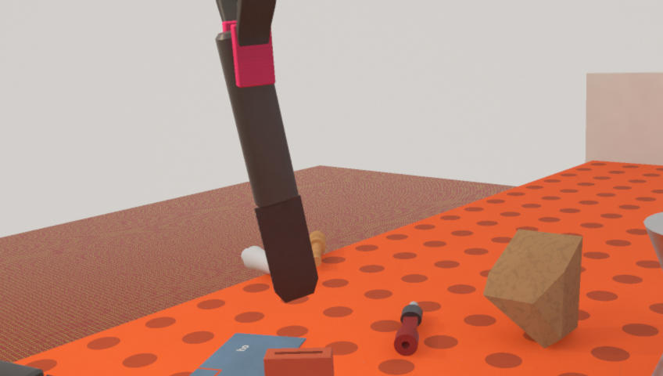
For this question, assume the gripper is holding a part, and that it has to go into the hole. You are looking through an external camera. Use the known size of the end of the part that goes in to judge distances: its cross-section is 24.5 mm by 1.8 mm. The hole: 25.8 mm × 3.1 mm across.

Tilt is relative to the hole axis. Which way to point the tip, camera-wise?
Toward the camera.
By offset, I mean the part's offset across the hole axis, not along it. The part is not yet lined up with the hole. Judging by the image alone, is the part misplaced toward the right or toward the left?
Toward the right
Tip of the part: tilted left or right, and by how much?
Right by 8°
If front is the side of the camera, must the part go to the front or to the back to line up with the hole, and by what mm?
To the front, 4.9 mm.
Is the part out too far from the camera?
Yes
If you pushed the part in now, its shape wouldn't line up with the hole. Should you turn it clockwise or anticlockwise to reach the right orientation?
Turn it clockwise.
